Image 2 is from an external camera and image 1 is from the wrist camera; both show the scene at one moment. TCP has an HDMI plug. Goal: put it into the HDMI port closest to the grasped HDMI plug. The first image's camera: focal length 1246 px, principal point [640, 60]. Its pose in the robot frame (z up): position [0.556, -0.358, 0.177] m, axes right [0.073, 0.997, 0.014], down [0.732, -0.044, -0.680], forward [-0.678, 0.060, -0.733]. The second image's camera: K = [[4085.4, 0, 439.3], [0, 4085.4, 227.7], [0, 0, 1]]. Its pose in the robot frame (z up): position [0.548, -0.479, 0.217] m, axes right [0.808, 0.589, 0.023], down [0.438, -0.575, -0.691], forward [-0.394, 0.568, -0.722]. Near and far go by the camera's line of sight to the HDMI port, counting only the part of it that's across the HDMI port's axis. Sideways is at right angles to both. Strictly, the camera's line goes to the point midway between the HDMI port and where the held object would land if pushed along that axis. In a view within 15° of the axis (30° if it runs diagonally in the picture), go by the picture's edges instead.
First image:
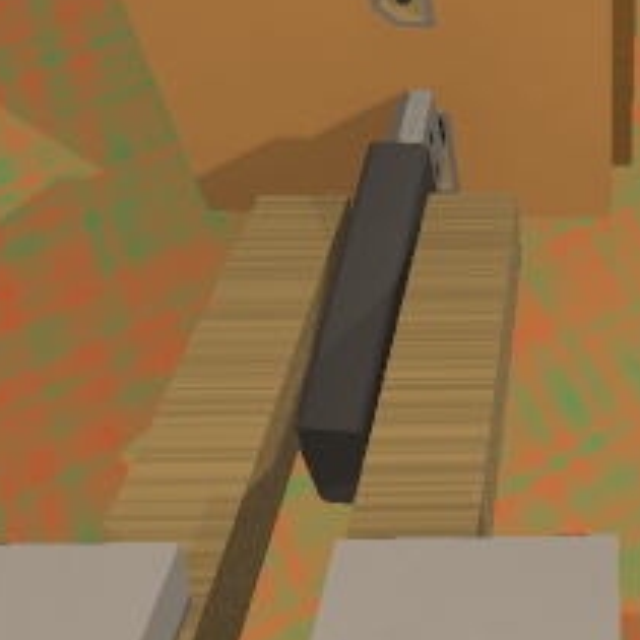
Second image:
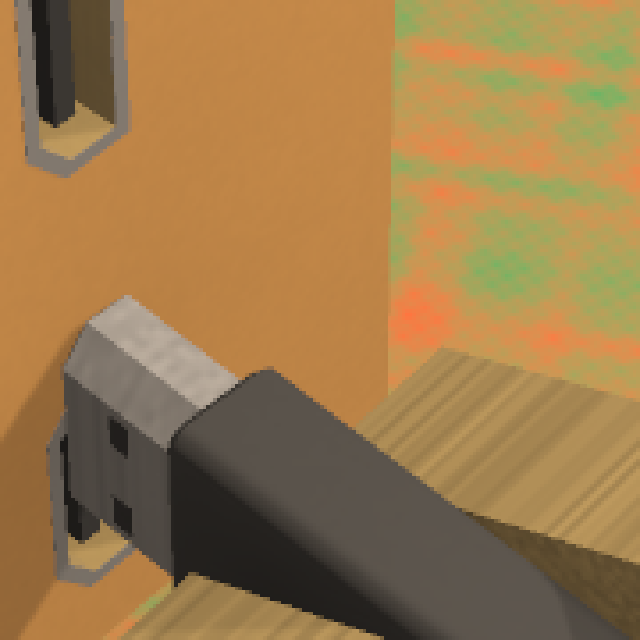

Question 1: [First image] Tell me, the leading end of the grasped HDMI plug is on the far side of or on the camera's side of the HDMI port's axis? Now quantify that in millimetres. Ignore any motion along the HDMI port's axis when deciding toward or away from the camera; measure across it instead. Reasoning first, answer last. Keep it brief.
The first image: tip at [421, 125], HDMI port at [428, 153]
The second image: tip at [95, 407], HDMI port at [97, 476]
Let g be the gap along the axis, d the offset away from the first image's camera, and s the offset to the right in the first image
s ≈ -1.3 mm
In the first image it looks -3.2 mm out along the axis: 0.79 g + 0.61 d = -3.2
In the second image it looks -2.8 mm across the axis (down is positive): 0.68 d - 0.74 s = -2.8
Solving: g = 0.2 mm, d = -5.5 mm
Final answer: 5.5 mm to the camera's side
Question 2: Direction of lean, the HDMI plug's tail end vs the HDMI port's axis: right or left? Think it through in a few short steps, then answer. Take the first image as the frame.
Tip at [421, 125]
30 mm back along its center line: [371, 342]
If it were straight, that would be at [384, 342]
The difference has a component of 13.0 px left
At about 9.52 px/mm, that's 13.0 / 9.52 = 1.4 mm
Its tail end leans asin(1.4 / 30) = 3° that way, so its tip points right
Final answer: Left
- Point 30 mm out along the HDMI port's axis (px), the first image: [392, 367]
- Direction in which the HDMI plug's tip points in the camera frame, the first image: [0.06, -0.73, 0.68]
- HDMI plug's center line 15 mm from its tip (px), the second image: [303, 569]
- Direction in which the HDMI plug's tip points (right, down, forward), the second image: [-0.72, -0.51, 0.47]
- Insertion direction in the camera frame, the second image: [-0.75, -0.49, 0.44]
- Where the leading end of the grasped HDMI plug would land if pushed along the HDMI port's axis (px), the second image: [92, 405]
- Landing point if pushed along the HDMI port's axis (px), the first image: [422, 124]
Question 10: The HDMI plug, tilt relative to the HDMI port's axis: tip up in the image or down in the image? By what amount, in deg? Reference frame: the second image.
2 degrees up
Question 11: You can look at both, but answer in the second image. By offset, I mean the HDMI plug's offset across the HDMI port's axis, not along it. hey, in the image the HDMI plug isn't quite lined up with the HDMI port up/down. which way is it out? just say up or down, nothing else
up
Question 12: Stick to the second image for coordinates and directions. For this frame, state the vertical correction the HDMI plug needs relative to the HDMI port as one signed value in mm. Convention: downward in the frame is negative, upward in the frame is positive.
-2.8 mm
